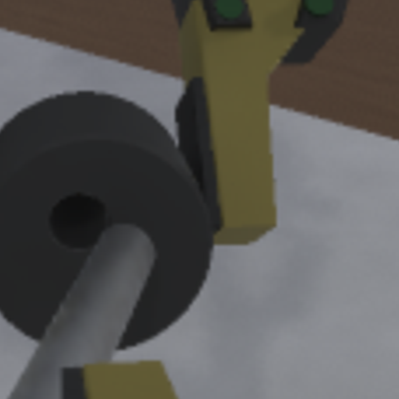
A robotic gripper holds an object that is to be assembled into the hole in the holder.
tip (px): (126, 250)
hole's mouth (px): (78, 222)
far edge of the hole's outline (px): (85, 248)
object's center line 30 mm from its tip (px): (70, 361)
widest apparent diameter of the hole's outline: 59 px
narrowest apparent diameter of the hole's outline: 54 px
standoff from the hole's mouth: 4 mm
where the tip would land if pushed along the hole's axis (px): (122, 237)
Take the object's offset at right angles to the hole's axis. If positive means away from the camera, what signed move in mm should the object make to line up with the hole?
-4 mm
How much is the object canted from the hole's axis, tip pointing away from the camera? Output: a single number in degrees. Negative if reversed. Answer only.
6
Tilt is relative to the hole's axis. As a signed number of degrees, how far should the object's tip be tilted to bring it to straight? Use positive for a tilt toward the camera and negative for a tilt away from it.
+6°
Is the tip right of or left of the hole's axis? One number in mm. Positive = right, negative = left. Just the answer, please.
6
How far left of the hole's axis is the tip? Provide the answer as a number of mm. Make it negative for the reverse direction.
-6
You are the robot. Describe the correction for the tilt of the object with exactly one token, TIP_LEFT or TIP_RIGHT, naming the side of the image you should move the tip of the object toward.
TIP_LEFT
